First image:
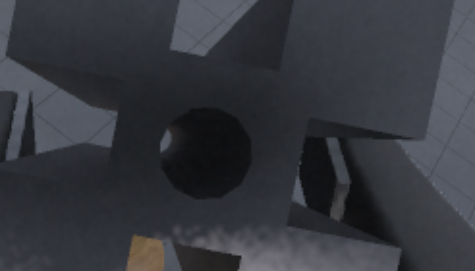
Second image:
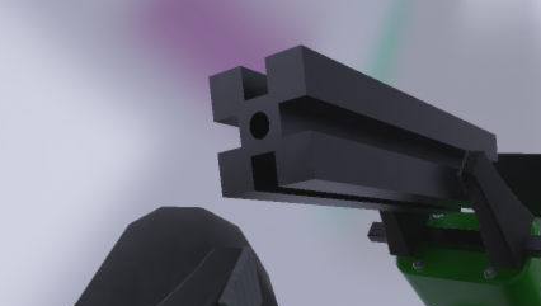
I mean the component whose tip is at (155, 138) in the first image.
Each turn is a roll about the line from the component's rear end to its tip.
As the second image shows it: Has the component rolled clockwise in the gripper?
No
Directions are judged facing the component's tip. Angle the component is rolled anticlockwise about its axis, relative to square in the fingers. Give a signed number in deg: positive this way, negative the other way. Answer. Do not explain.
11
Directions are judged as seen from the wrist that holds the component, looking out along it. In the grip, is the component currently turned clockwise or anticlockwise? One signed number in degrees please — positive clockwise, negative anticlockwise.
11
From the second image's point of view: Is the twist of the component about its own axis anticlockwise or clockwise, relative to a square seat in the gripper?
Anticlockwise
